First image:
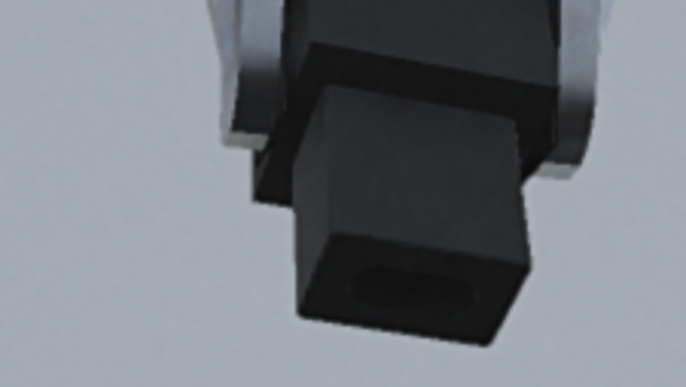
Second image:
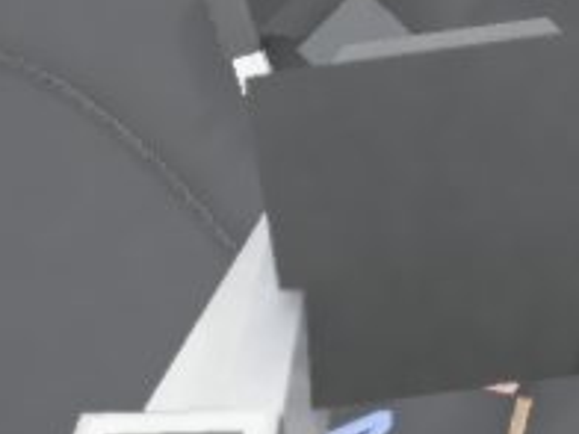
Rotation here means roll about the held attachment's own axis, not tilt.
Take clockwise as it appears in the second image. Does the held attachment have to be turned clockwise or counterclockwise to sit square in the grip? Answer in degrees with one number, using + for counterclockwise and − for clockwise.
-6

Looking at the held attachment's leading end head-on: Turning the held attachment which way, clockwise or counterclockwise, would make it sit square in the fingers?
counterclockwise

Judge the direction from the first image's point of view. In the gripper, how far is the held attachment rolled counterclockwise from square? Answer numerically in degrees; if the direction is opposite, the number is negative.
-6
